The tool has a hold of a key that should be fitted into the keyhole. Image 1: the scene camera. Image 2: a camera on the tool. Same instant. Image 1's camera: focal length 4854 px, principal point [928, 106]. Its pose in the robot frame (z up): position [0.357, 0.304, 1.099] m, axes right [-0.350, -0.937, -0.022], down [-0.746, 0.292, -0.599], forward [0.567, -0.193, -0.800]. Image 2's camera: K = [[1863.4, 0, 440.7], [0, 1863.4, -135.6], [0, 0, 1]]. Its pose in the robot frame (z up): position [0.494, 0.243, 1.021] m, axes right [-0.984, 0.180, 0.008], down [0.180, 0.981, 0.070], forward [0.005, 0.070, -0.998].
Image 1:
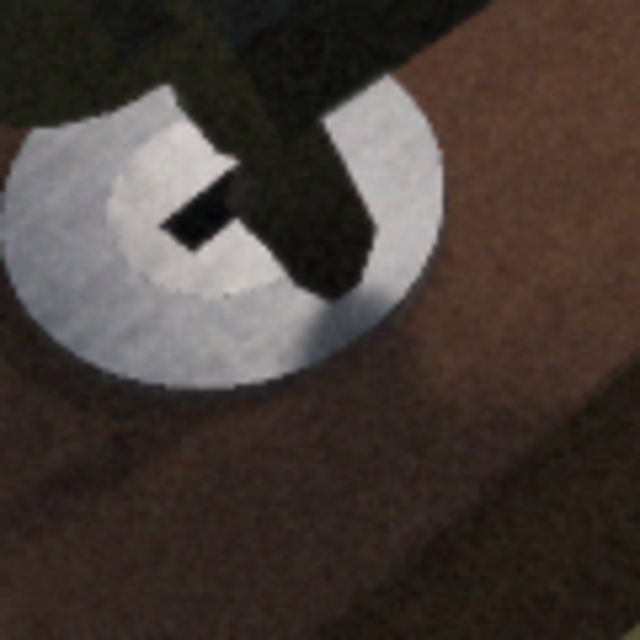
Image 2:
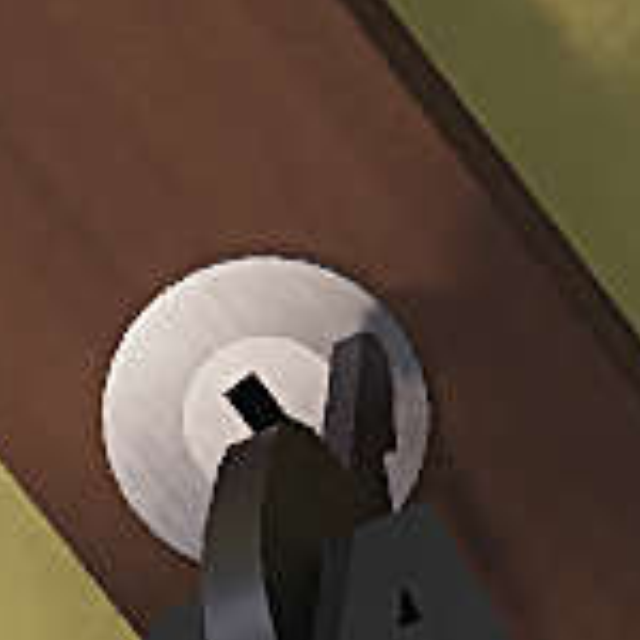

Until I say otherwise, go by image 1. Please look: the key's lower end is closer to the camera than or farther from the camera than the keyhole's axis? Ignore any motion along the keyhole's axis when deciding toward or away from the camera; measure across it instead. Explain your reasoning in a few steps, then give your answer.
Image 1: tip at [335, 280], keyhole at [222, 202]
Image 2: tip at [368, 352], keyhole at [265, 417]
Let g be the gap along the axis, d the offset away from image 1's camera, and s the offset to the right in image 1
s ≈ 4.9 mm
In image 1 it looks -5.4 mm out along the axis: 0.6 g + 0.8 d - 0.01 s = -5.4
In image 2 it looks 6.2 mm across the axis (right is positive): -0.95 d - 0.31 s = 6.2
Solving: g = 1.9 mm, d = -8.1 mm
Final answer: Closer
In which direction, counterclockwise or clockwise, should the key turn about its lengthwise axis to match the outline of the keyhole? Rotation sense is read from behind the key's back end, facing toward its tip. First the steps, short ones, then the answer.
Across its tip, its midline runs from [320, 290] to [349, 270]
Matched to the keyhole, that would run from [322, 292] to [347, 268]
So it's rolled about 11° clockwise
Final answer: Counterclockwise
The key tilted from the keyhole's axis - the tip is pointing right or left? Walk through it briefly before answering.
Tip at [335, 280]
10 mm back along its center line: [278, 174]
If it were straight, that would be at [311, 169]
The difference has a component of 33.3 px left
At about 19.67 px/mm, that's 33.3 / 19.67 = 1.7 mm
Its back end leans asin(1.7 / 10) = 10° that way, so its tip points right
Final answer: Right
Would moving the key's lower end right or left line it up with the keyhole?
Left
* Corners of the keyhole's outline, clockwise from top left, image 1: [157, 226], [251, 150], [286, 179], [193, 255]
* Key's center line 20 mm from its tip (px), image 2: [355, 511]
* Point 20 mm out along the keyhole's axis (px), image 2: [238, 534]
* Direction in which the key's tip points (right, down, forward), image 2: [0.00, -0.24, 0.97]
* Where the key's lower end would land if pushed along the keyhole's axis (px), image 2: [369, 343]
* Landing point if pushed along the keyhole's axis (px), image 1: [339, 300]
